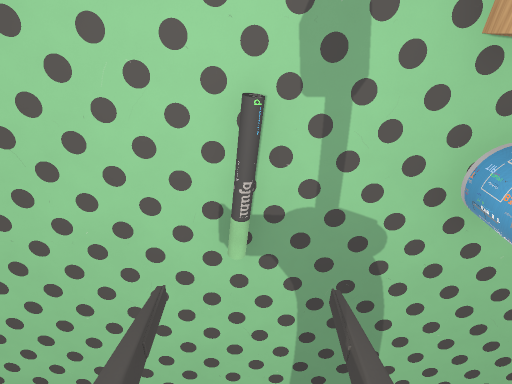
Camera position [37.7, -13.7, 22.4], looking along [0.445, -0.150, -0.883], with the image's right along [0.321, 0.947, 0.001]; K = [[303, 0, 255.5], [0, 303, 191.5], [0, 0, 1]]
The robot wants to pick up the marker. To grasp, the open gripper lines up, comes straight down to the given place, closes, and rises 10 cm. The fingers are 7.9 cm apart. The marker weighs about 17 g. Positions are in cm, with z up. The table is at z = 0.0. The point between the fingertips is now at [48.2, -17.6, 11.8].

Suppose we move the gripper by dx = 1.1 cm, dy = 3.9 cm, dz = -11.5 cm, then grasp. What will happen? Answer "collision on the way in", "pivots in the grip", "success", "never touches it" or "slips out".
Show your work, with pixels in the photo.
Open fingertips: [253, 182] and [349, 185]
Their height above the table: 0.3 cm
Way in: a finger hits the marker at [249, 184].
Answer: collision on the way in
